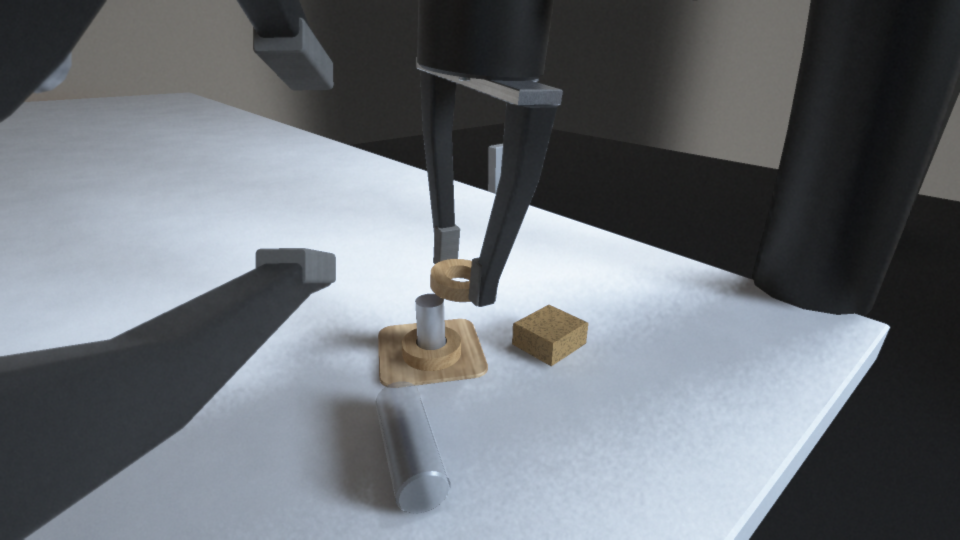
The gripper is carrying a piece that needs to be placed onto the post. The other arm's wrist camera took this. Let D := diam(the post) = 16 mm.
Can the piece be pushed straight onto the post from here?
No. Swing the piece's top 4.6 degrees left and 3.6 degrees to the far side, pivoting on its bottom. Move the piece 17.2 mm left and 7.6 mm to the near side. Then push it straight on.
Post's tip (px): (429, 300)
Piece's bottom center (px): (459, 286)
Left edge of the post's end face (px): (415, 300)
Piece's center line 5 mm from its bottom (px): (460, 278)
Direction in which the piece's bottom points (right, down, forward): [-0.09, 0.87, 0.48]
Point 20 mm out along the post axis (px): (428, 267)
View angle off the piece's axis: 59.0 degrees
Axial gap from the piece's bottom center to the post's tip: 4.3 mm
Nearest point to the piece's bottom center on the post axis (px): (429, 293)
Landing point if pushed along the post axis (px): (460, 292)
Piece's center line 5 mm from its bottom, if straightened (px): (459, 278)
